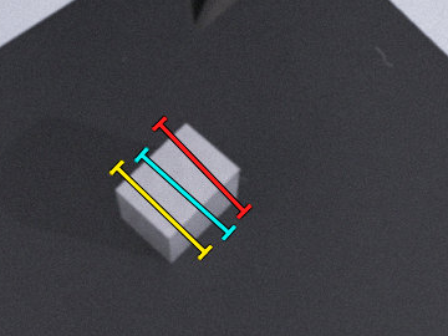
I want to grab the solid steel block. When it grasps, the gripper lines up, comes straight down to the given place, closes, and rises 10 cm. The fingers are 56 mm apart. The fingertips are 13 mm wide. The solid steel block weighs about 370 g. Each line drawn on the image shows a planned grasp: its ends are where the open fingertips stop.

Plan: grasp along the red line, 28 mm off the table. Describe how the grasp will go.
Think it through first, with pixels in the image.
Open fingertips: (159, 123) and (244, 211)
Way in: clear.
The fingers overlap it by 6 mm from their tips.
Width at the pads: 32 mm
Once gripped, the pads press on it head-on.
Weight: about 370 g
Center of mass: (178, 194), 13 mm horizontally from the middle of where it's gripped
The pads can hold that.
Answer: It's held firmly, and lifts cleanly.
